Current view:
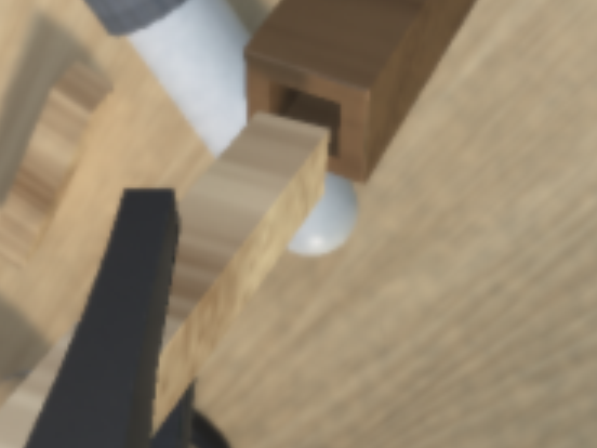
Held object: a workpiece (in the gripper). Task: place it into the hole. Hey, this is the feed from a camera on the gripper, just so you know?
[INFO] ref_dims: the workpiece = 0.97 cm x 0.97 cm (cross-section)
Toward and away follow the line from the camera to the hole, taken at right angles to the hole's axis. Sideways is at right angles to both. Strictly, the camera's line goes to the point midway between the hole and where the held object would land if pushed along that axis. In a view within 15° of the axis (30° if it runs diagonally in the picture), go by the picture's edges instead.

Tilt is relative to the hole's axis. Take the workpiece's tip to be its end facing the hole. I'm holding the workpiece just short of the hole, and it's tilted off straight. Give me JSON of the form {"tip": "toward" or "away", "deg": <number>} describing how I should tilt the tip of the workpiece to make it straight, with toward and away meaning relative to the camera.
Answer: {"tip": "toward", "deg": 15}

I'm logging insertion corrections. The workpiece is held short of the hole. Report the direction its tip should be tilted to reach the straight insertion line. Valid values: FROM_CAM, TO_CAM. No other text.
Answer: TO_CAM

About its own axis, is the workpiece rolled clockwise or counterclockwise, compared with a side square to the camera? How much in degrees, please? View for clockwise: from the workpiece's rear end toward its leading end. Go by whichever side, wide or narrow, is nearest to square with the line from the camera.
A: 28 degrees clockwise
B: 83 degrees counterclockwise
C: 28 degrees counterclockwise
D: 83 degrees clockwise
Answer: C

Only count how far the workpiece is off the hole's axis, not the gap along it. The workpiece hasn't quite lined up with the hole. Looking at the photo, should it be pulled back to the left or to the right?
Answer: It should be pulled back to the left.

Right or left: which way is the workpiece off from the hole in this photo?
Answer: It's off to the right.

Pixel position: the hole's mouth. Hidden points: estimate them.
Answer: [304, 119]

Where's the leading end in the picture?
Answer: [291, 153]

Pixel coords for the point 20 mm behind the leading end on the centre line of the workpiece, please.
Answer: [228, 233]

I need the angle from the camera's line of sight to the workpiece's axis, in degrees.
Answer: 36

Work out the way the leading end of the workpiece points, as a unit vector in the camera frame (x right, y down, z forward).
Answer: [0.31, -0.48, 0.82]

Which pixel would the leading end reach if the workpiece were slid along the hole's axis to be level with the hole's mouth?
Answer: [311, 122]

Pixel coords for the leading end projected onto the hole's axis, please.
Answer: [283, 150]
